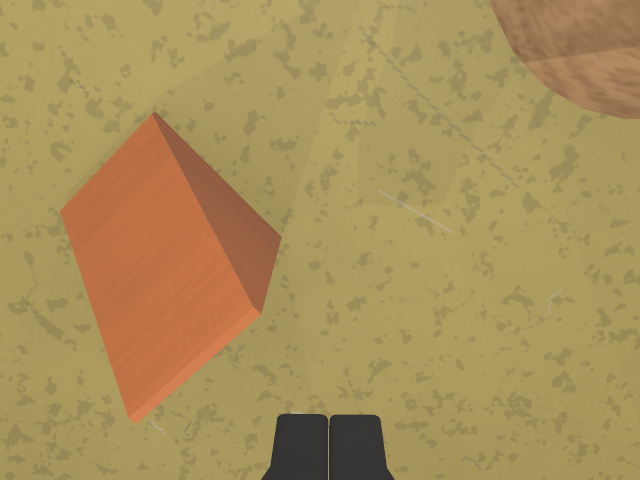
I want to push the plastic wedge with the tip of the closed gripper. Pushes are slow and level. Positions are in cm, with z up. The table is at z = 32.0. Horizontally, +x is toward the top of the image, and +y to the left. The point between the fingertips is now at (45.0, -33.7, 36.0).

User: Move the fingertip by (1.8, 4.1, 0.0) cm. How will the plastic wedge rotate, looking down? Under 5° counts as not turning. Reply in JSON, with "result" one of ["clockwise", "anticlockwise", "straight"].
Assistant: {"result": "clockwise"}
